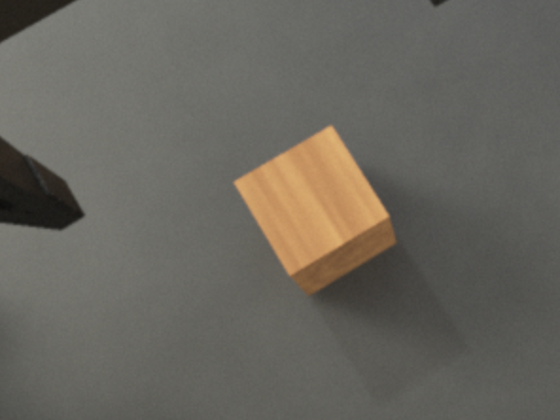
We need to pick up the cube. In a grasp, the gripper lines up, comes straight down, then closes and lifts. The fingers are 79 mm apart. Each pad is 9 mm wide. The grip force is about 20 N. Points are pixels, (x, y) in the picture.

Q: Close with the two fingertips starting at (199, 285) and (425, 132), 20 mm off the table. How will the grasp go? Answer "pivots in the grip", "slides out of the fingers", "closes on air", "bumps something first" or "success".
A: success
